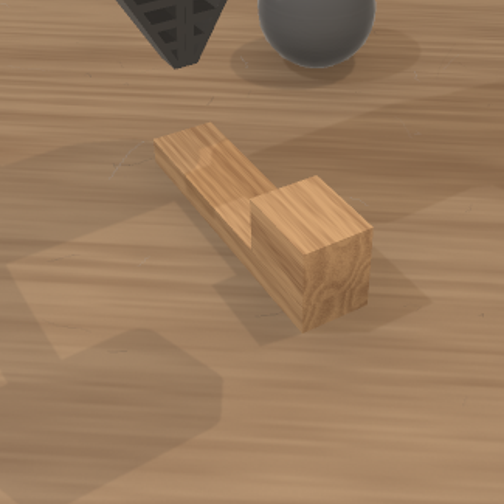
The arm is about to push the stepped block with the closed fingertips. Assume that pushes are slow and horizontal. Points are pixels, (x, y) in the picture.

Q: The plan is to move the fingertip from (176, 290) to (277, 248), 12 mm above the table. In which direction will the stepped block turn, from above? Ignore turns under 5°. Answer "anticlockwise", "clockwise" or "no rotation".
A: anticlockwise
